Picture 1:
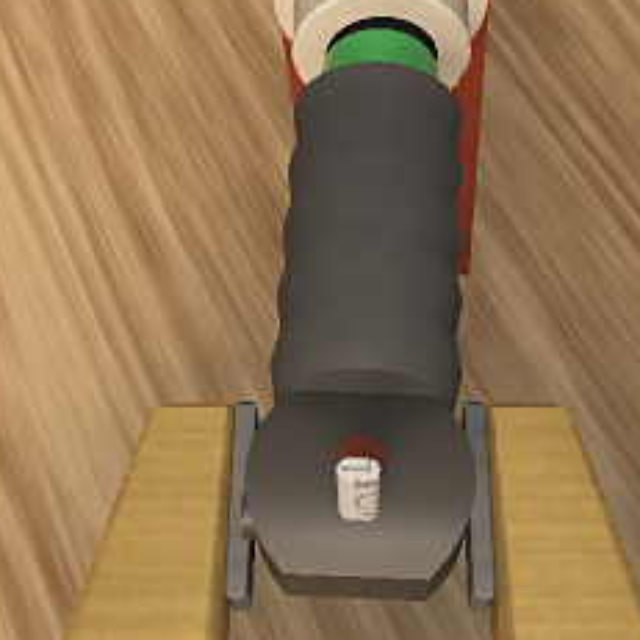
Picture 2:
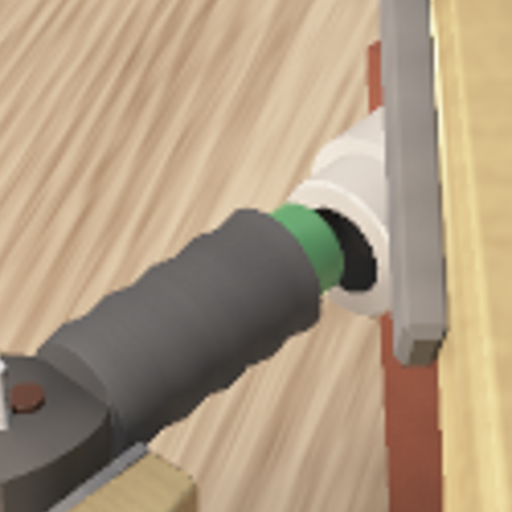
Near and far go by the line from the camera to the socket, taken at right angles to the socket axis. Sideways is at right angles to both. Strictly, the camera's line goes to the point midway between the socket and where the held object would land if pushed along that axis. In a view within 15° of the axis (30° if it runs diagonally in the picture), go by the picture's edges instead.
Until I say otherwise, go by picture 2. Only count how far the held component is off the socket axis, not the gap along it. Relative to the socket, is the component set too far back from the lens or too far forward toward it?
Too far forward toward the lens, 2.9 mm.
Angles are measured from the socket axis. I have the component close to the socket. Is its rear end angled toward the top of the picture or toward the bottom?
Top
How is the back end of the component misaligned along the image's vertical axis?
Tilted up
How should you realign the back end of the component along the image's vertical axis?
Tilt it down
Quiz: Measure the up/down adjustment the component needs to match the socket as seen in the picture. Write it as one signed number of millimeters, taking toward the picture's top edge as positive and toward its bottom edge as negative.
-2.6 mm
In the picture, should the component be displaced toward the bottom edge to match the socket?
Yes
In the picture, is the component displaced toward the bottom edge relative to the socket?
No
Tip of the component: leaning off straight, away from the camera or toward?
Toward
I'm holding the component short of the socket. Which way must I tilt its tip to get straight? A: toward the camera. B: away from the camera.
B
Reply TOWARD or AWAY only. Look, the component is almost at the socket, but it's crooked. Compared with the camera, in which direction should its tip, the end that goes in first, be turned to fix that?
AWAY
